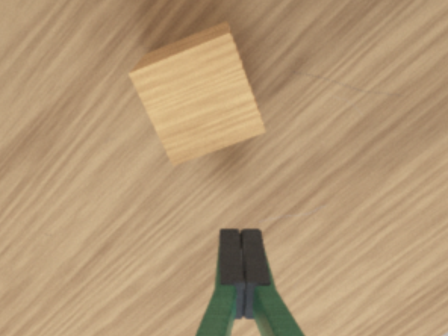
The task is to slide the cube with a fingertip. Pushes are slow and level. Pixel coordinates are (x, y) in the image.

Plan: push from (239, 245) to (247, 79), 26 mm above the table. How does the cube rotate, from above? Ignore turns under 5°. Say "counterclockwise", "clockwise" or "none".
counterclockwise
